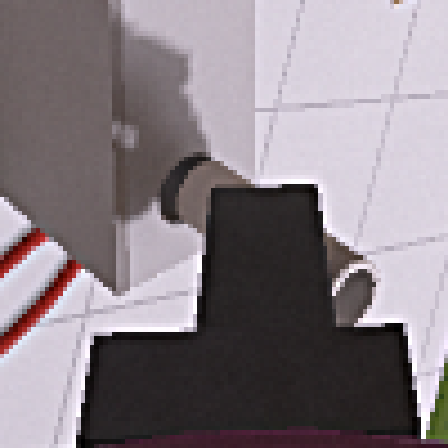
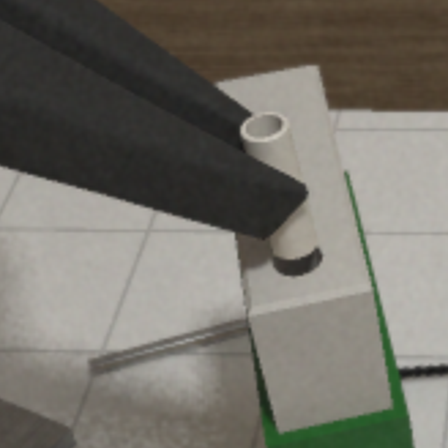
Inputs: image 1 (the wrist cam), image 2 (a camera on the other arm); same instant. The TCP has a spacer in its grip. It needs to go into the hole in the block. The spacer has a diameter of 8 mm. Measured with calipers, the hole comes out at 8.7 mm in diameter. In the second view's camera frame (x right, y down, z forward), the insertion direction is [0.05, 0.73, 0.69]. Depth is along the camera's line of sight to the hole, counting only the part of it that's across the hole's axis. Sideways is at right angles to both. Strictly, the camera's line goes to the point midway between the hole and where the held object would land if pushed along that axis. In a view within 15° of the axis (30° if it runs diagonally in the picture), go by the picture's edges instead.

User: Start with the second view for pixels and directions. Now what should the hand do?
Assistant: Swing the spacer's back end 2° toward the viewer, pivoting on its tip. Move the spacer 1 mm toward the viewer. Then slide it straight in.

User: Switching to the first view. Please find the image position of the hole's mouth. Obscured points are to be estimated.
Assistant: (188, 189)

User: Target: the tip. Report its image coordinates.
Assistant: (203, 192)

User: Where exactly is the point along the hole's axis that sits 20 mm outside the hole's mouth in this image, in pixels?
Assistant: (303, 271)

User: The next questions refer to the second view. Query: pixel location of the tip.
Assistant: (295, 243)

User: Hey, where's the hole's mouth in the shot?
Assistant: (297, 258)

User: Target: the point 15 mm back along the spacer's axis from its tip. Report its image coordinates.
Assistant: (277, 176)

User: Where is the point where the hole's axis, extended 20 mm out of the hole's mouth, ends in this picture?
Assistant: (277, 171)

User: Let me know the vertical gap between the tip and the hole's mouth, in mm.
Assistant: 3

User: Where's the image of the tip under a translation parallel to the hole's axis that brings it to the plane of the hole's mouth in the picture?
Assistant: (297, 254)

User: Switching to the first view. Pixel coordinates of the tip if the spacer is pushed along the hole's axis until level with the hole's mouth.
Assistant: (189, 182)
